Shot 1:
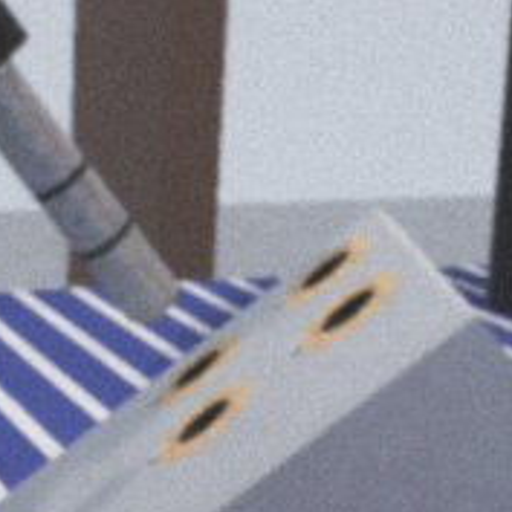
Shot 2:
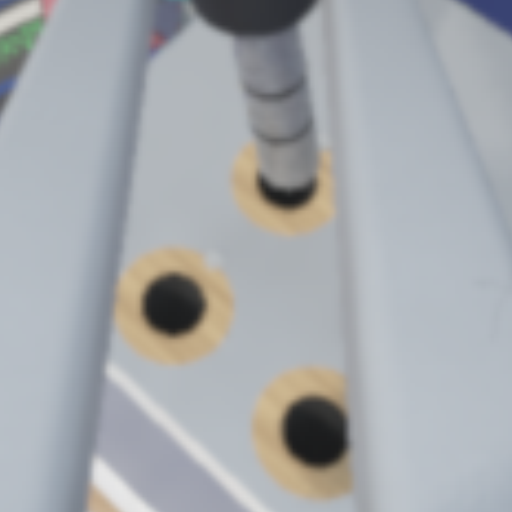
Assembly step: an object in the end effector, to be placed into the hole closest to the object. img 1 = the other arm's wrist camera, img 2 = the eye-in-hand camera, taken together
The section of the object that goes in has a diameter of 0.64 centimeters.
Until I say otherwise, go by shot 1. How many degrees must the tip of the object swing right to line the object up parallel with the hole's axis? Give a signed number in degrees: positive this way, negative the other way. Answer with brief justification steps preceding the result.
Tip at [158, 308]
20 mm back along its center line: [41, 155]
If it were straight, that would be at [32, 157]
The difference has a component of 8.6 px right
At about 10.11 px/mm, that's 8.6 / 10.11 = 0.9 mm
Its rear end leans asin(0.9 / 20) = 3° that way, so its tip points left
Final answer: 3

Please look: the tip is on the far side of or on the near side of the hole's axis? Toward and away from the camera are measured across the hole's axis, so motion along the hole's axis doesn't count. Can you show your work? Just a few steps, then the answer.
Shot 1: tip at [158, 308], hole at [203, 421]
Shot 2: tip at [290, 164], hole at [287, 181]
Let g be the gap along the axis, d the offset away from shot 1's camera, and s the offset to the right in shot 1
s ≈ 3.9 mm
In shot 1 it looks 11.9 mm out along the axis: 0.96 g + 0.27 d = 11.9
In shot 2 it looks 0.2 mm across the axis (right is positive): 0.91 d - 0.41 s = 0.2
Solving: g = 11.8 mm, d = 2.0 mm
Final answer: far side

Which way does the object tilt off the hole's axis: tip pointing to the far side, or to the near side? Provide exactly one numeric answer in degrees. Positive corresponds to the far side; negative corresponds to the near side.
9
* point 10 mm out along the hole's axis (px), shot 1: [142, 349]
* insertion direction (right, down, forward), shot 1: [0.62, 0.75, 0.22]
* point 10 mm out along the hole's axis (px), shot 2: [291, 135]
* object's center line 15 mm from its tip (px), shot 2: [274, 80]
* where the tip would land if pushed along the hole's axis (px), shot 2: [285, 218]
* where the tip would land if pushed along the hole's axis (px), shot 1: [228, 393]
